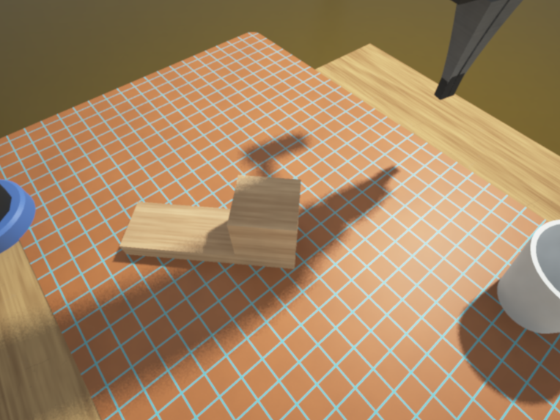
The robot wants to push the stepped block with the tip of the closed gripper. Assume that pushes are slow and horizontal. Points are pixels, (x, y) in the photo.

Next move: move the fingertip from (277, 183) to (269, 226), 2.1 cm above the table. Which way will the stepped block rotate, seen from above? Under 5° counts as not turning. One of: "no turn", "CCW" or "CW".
CW
